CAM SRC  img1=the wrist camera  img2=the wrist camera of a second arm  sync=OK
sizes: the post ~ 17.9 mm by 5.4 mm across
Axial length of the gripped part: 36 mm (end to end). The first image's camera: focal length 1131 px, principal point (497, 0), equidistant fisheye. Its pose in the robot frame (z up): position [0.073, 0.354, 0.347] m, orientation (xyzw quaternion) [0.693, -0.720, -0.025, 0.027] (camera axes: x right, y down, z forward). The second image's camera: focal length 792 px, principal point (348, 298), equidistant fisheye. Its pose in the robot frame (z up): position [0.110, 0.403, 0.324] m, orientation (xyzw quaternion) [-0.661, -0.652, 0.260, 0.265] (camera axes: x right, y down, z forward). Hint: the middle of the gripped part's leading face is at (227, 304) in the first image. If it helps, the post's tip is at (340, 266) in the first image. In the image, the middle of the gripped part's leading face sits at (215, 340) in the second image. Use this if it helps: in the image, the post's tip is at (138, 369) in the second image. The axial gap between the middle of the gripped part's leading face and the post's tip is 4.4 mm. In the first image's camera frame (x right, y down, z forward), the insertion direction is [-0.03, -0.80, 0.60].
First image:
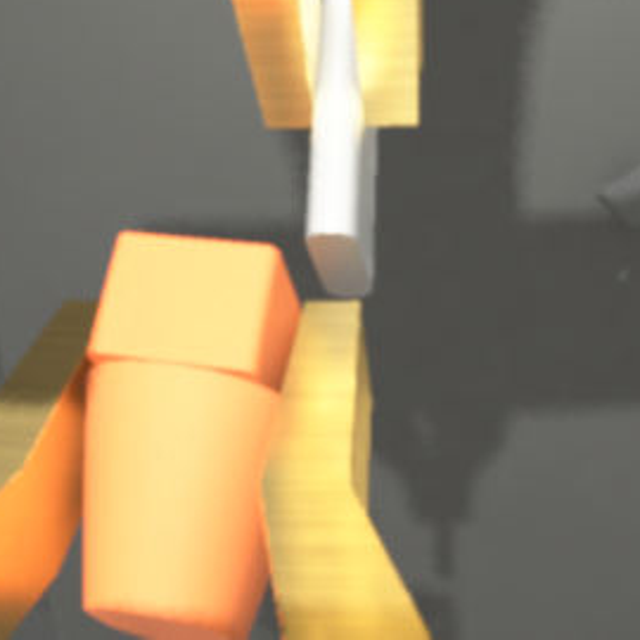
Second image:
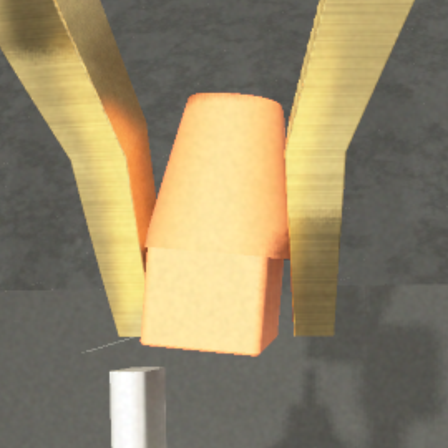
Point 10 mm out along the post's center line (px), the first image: (337, 353)
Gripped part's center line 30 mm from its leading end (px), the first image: (175, 572)
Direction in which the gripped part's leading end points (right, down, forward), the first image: [0.07, -0.75, 0.66]
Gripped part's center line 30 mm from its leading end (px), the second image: (233, 144)
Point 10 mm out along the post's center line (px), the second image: (138, 304)
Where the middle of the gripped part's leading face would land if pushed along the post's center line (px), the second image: (215, 369)
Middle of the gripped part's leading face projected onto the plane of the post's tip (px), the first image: (230, 267)
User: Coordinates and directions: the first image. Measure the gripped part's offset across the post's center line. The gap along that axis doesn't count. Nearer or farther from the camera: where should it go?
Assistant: nearer
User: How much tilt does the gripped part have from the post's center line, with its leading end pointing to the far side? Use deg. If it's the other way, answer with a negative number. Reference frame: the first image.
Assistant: 3.5
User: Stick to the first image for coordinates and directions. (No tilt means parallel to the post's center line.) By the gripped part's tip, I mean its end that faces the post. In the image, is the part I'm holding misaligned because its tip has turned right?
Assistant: Yes
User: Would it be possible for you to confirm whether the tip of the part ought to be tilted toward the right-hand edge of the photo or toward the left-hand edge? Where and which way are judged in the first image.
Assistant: It ought to be tilted toward the left-hand edge.
